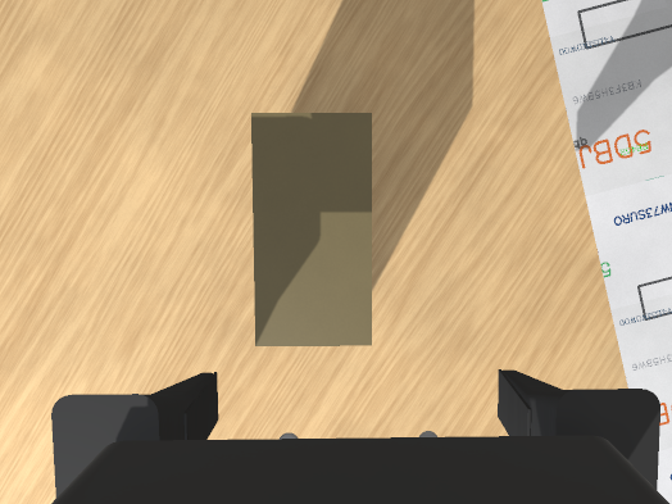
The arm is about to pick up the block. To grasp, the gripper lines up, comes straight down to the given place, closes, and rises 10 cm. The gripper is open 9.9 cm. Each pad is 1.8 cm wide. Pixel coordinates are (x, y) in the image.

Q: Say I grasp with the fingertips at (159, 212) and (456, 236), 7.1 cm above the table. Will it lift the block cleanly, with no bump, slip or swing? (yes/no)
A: no
